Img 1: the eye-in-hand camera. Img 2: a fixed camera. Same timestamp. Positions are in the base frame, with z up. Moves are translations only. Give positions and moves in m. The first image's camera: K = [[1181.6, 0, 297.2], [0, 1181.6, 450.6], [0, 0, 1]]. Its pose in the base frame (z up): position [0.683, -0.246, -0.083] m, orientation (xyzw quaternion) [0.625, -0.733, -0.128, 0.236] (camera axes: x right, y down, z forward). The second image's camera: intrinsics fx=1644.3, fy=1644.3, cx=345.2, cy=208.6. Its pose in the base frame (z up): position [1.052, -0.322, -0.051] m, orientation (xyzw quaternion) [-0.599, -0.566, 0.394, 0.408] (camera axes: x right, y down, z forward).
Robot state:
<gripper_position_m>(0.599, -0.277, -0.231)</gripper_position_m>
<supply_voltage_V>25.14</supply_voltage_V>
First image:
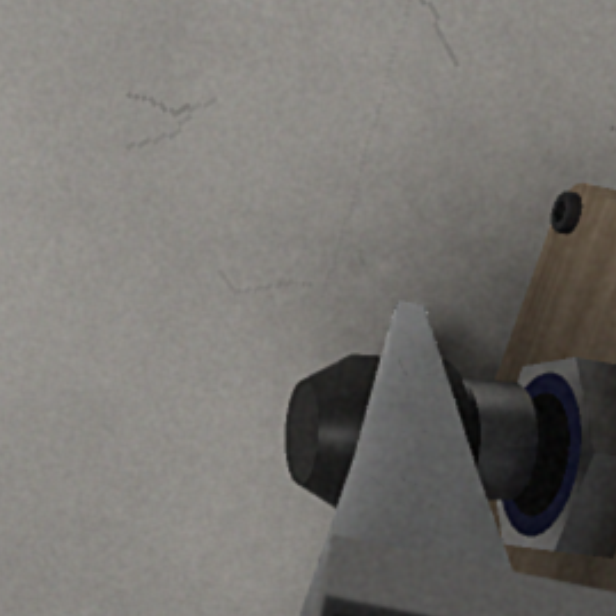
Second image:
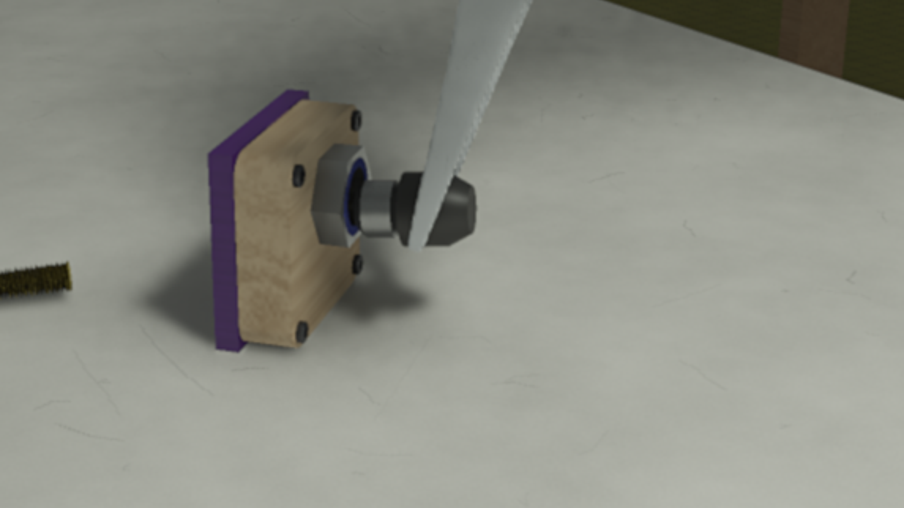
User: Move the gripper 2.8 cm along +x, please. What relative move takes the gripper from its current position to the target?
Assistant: (0.028, 0.000, 0.000)
